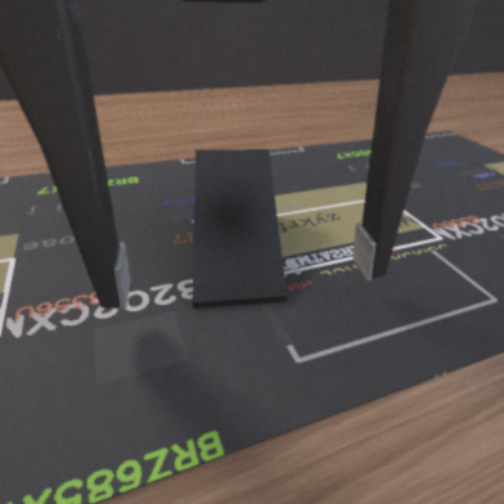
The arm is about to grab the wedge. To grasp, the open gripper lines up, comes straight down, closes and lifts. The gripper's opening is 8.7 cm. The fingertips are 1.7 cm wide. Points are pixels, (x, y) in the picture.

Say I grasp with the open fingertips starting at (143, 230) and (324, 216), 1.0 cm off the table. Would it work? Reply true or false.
true
